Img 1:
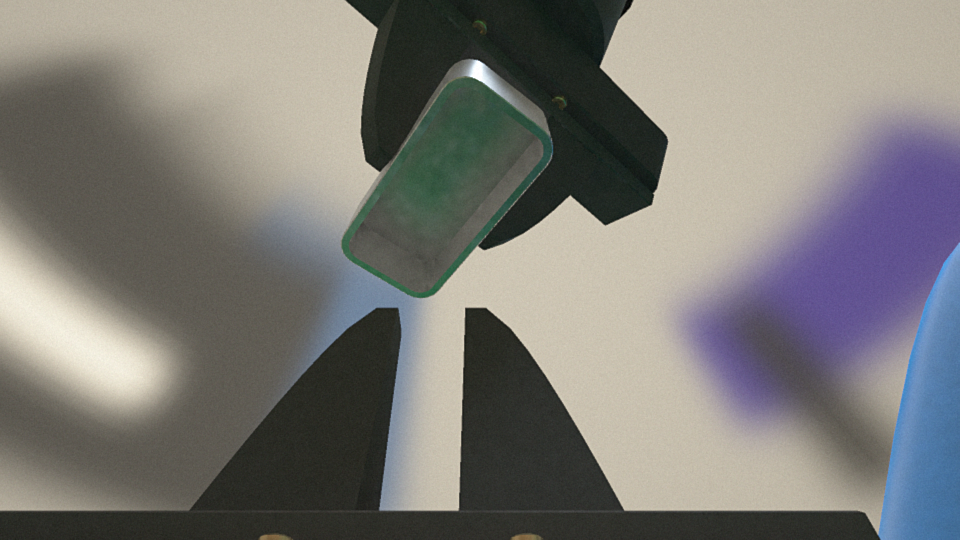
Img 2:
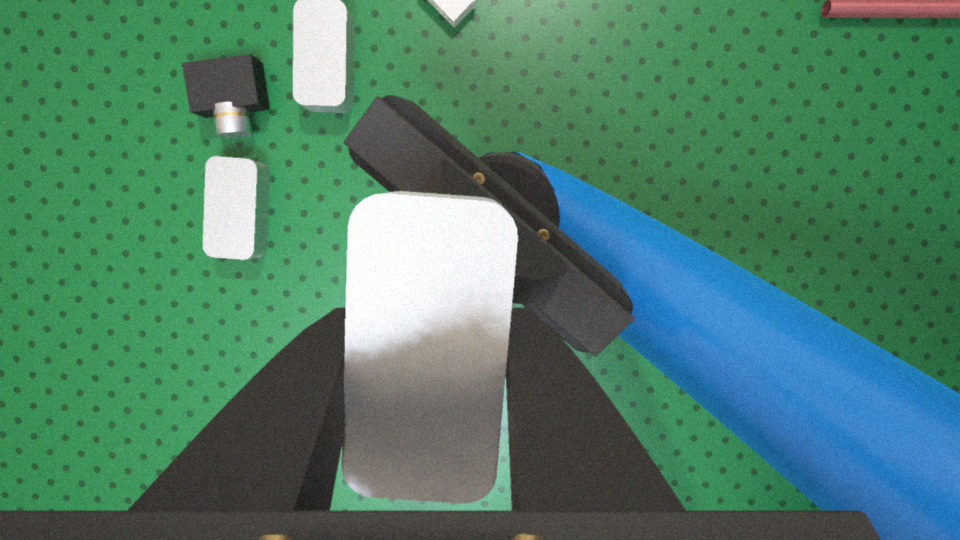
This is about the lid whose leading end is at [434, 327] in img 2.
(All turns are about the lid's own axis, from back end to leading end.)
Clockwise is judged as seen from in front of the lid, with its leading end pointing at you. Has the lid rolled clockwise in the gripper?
no

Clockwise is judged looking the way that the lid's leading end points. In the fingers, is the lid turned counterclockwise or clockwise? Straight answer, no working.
clockwise

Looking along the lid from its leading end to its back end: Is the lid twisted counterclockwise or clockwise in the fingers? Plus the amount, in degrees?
counterclockwise, 4.2 degrees
